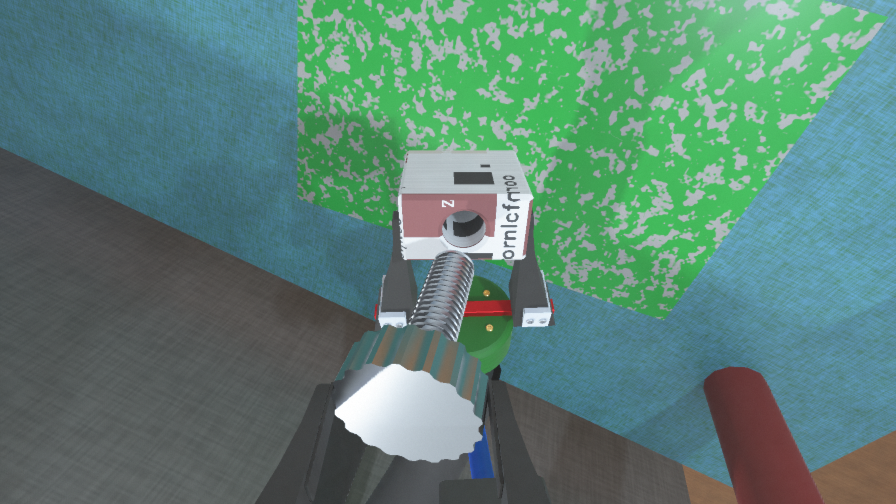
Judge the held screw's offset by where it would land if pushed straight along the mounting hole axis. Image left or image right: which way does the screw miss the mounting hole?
Image left
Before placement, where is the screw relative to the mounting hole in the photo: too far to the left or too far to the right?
It's too far to the left.
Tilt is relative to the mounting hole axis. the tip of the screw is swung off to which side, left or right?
right
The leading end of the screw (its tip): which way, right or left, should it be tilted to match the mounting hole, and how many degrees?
Left, 12°
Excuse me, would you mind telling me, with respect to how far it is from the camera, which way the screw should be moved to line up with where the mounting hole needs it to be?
Nearer the camera
